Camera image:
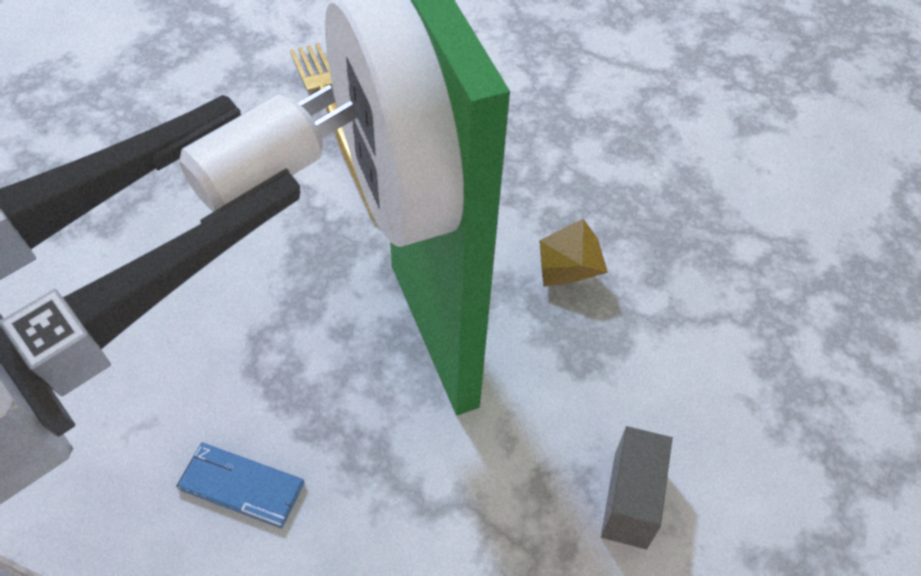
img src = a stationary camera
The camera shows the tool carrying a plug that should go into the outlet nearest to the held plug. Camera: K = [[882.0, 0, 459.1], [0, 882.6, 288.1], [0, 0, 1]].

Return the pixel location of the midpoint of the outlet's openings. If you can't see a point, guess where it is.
(360, 106)

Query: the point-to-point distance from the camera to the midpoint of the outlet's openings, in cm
30.2 cm

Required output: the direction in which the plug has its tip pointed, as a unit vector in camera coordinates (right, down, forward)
[0.77, -0.55, 0.33]

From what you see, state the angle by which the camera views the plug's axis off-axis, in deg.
70°

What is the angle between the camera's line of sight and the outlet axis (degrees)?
80°

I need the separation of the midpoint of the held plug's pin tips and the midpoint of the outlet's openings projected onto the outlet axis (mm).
4.0 mm

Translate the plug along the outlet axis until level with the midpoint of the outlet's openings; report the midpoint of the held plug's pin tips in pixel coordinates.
(354, 98)

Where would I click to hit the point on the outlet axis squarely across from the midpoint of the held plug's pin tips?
(349, 109)

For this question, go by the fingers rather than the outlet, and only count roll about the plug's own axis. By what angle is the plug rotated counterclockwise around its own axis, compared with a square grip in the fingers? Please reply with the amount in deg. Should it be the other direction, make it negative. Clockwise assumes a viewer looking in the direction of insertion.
23

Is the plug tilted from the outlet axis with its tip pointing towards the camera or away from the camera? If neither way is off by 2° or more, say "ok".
Away

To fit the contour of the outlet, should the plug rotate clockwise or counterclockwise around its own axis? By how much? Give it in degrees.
Clockwise, 8°

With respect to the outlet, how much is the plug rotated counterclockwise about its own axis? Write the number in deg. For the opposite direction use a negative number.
8

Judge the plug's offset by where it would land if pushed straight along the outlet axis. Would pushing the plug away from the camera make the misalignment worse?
Yes

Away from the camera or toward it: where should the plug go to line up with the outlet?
Toward it

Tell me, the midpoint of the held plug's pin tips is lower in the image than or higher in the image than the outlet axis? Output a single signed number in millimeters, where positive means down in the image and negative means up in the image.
-3.1

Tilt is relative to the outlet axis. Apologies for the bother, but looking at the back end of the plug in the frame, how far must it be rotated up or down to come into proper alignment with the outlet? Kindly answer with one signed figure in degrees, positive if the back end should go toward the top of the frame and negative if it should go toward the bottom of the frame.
+15°

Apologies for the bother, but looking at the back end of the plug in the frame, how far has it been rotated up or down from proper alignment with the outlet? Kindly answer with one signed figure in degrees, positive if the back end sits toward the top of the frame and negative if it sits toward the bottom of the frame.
-15°
